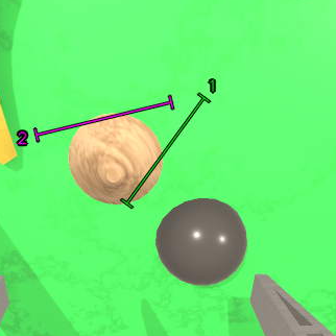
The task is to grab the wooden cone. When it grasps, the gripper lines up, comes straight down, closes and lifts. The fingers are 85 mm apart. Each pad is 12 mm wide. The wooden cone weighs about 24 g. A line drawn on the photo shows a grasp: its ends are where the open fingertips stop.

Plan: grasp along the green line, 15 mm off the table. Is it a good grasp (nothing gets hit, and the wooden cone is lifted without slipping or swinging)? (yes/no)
no
